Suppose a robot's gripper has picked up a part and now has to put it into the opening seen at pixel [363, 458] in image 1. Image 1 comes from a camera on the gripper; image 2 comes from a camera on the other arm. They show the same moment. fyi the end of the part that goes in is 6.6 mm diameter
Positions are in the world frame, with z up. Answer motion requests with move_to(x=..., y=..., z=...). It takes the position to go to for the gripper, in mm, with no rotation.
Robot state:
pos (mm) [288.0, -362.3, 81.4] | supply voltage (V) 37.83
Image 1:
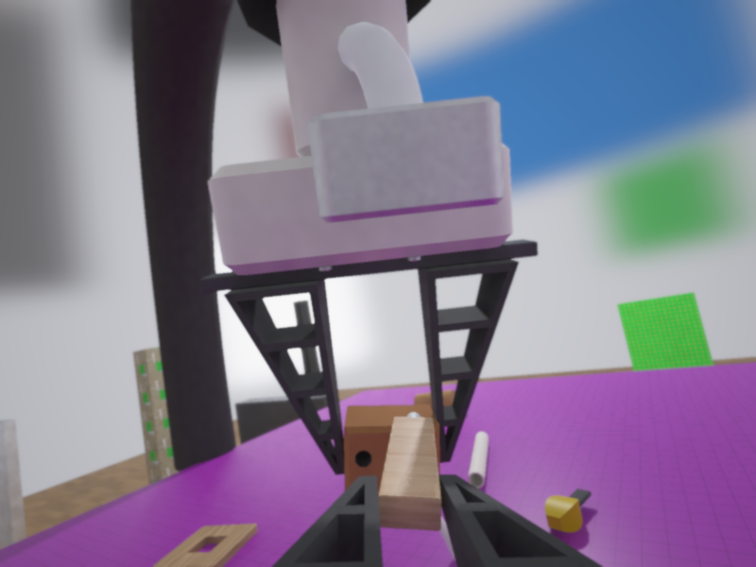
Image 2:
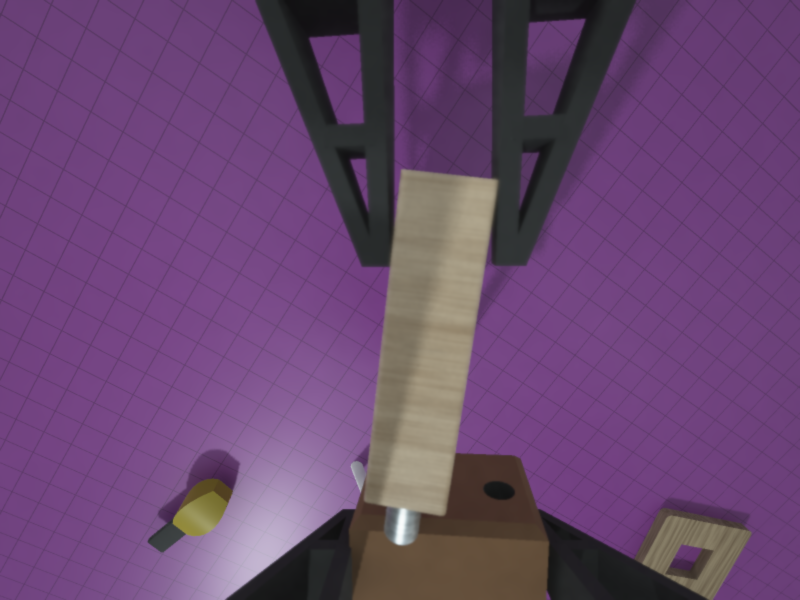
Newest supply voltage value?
37.83 V
